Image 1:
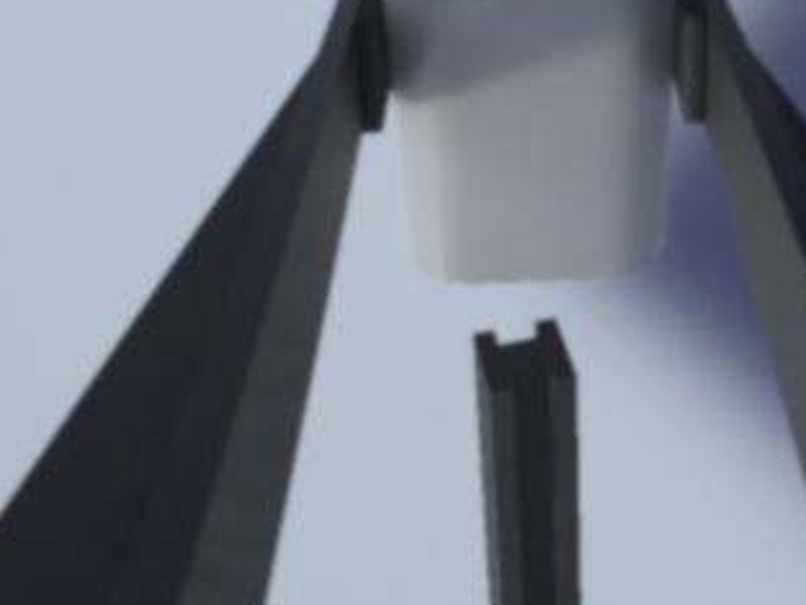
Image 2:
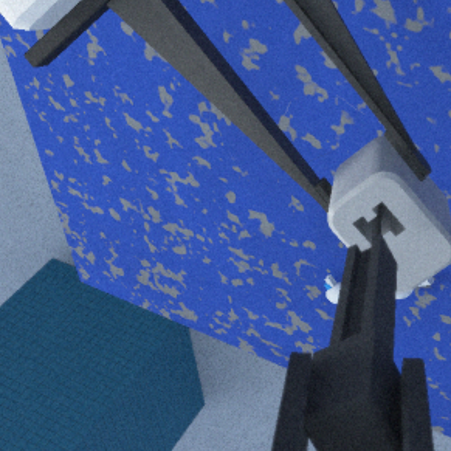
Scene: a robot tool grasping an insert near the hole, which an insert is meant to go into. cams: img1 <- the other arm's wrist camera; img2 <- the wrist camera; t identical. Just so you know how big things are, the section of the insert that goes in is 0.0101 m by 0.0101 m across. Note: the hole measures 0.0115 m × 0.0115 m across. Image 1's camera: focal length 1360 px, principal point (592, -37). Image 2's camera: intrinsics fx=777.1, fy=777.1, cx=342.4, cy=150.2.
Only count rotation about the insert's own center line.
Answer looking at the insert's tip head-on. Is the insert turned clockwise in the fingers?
yes

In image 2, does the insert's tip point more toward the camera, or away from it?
away

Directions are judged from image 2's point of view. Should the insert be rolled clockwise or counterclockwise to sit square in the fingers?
clockwise

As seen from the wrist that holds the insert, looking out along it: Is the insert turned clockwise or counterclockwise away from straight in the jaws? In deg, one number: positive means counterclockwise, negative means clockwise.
+29

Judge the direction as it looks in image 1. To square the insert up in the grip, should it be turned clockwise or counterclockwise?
counterclockwise
